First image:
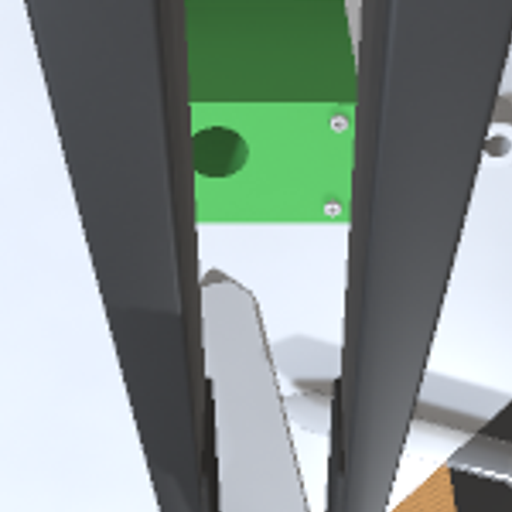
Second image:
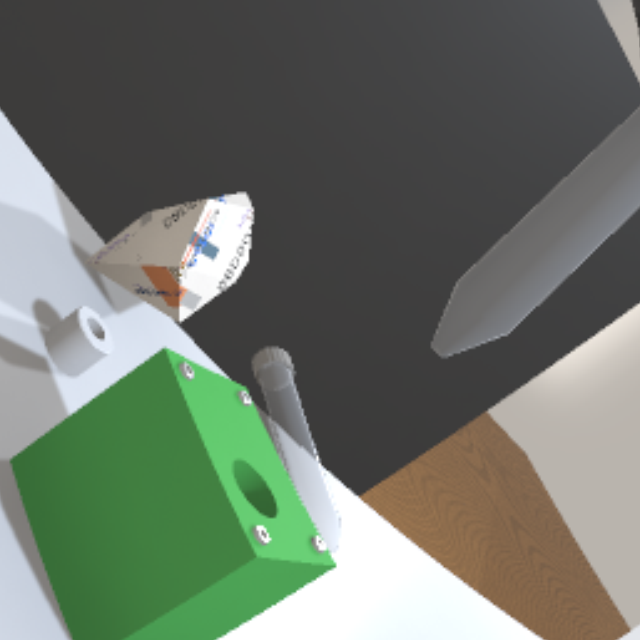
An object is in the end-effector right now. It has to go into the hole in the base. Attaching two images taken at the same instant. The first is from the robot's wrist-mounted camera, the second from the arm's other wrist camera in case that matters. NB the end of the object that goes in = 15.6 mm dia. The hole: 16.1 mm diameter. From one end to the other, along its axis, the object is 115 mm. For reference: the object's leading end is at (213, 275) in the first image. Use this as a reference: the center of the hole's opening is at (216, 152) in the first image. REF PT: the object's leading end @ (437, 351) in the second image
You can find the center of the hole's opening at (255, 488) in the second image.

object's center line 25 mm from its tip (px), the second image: (518, 273)
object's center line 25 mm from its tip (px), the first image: (228, 345)
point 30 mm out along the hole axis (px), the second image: (352, 423)
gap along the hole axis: 58 mm
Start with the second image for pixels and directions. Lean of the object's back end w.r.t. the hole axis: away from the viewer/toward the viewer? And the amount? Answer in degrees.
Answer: 4° toward
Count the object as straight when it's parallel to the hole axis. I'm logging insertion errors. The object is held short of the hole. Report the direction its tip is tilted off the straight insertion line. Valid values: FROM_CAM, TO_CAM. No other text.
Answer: FROM_CAM
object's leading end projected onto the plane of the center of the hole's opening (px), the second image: (237, 486)
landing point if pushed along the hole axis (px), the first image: (213, 125)
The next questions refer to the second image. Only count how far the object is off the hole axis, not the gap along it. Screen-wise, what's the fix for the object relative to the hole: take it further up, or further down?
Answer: Take it further down on the screen.
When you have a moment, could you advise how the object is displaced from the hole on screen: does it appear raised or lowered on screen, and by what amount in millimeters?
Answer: Raised, 3 mm
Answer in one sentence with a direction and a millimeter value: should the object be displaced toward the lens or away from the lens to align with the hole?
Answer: It should be displaced 8 mm away from the lens.
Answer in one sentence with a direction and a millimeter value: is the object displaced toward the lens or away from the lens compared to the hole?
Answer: It is displaced 8 mm toward the lens.
